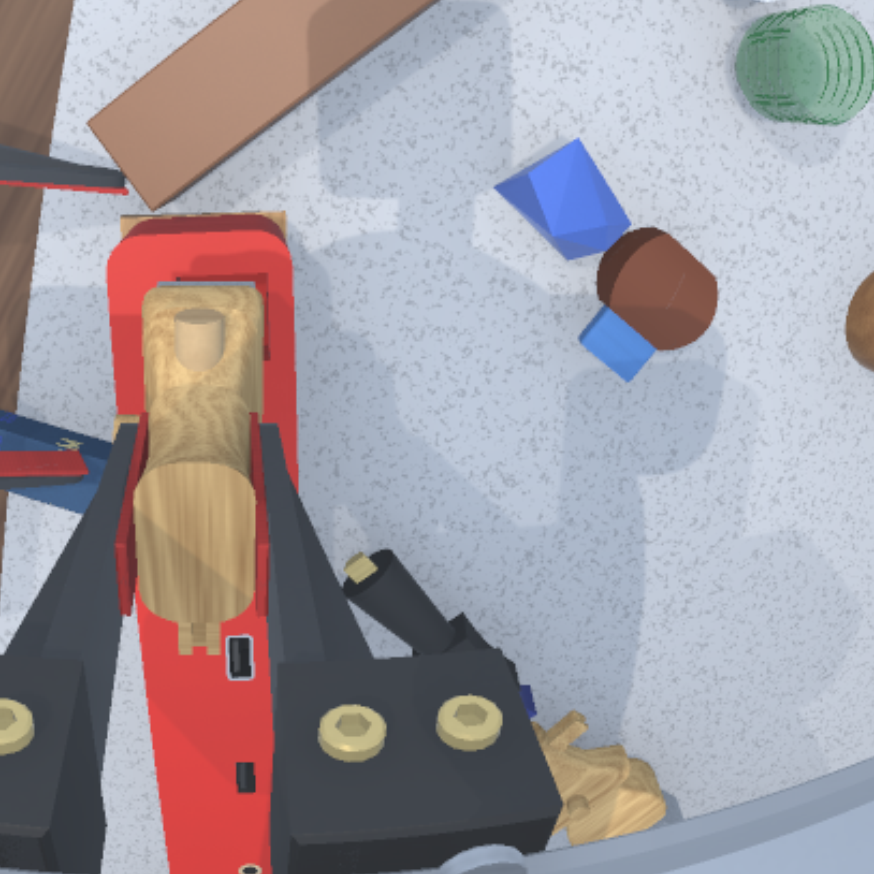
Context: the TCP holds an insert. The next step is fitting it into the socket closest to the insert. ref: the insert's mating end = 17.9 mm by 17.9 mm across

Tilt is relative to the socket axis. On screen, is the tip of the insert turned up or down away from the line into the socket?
up
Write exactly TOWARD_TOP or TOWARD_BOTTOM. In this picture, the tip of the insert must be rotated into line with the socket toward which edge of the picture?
TOWARD_BOTTOM
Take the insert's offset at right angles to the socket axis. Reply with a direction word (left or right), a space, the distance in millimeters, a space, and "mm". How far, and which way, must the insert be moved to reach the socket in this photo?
right 3 mm
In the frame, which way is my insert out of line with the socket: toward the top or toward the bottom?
top
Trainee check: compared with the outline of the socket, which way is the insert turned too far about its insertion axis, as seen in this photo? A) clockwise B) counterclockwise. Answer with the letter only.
A
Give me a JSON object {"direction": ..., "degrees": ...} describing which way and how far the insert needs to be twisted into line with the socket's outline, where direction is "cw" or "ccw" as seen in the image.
{"direction": "ccw", "degrees": 3}
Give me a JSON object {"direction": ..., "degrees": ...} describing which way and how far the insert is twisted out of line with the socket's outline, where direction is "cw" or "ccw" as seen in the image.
{"direction": "cw", "degrees": 3}
